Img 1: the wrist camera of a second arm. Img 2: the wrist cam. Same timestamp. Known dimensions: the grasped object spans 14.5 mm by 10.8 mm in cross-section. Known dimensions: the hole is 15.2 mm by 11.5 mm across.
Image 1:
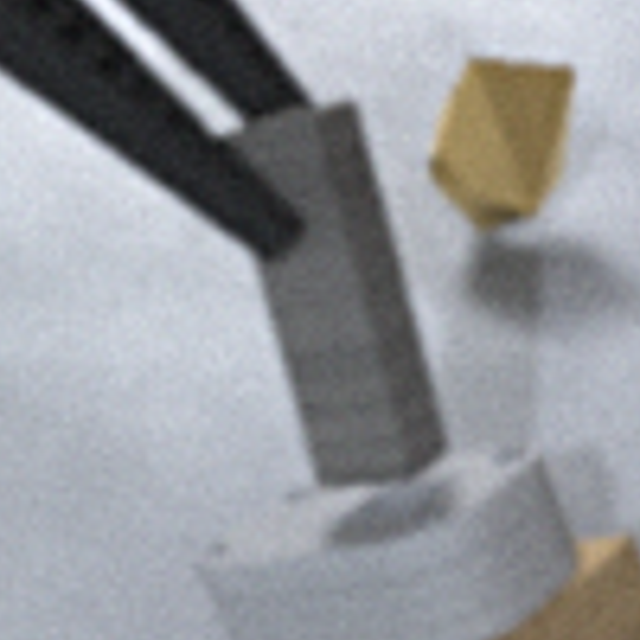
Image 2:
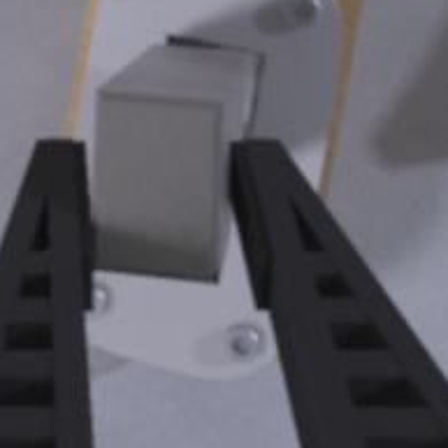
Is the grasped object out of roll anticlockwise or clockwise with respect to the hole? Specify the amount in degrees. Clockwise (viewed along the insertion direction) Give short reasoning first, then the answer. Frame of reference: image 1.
Across its tip, its midline runs from (344, 476) to (427, 469)
Matched to the hole, that would run from (348, 473) to (423, 472)
So it's rolled about 9° anticlockwise
Answer: 9° anticlockwise

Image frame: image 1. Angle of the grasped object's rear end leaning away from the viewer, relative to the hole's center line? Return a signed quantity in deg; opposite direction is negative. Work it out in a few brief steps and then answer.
If it were straight, the grasped object would be seen about 78° from end-on
It's seen about 74° from end-on
Its rear end leans 78 - 74 = 4° toward the viewer, so its tip points away from the viewer
Answer: -4
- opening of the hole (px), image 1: (390, 501)
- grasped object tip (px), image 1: (385, 473)
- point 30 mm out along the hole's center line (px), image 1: (301, 290)
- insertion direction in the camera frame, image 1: [0.40, 0.91, 0.14]
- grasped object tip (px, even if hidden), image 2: (197, 111)
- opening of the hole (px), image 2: (203, 108)
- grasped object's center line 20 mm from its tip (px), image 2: (183, 136)
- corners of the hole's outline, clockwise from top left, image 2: (167, 34), (262, 57), (239, 183), (144, 159)
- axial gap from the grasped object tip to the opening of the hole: 3.8 mm
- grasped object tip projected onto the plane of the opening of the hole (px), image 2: (199, 102)
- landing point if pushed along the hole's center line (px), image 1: (396, 499)
